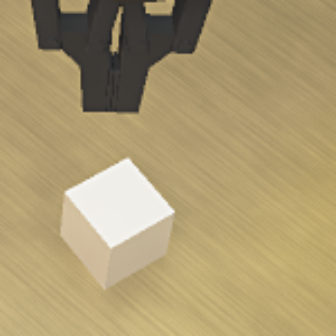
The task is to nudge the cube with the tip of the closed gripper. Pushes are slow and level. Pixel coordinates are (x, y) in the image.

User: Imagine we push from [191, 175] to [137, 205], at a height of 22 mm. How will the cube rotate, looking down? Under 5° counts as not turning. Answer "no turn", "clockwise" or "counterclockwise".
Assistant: no turn
